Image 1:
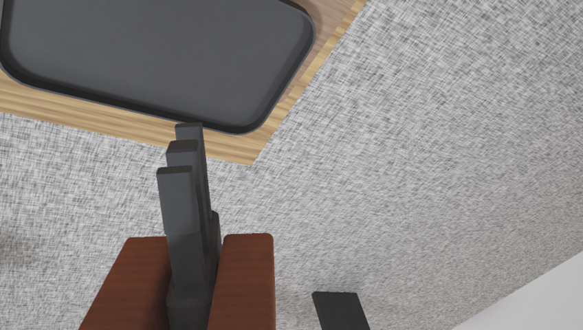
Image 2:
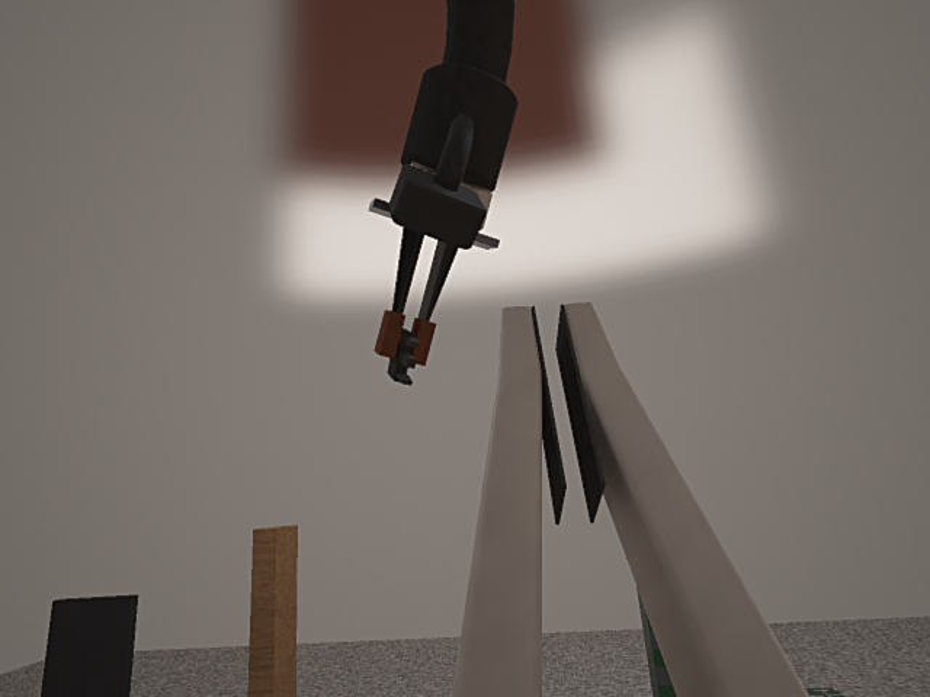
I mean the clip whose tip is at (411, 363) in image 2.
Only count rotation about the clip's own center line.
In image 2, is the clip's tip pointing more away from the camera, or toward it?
toward
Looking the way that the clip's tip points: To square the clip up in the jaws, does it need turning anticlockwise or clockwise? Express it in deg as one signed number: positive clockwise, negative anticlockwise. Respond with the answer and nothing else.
-5
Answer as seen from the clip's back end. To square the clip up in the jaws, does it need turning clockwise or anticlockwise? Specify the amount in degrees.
5 degrees anticlockwise
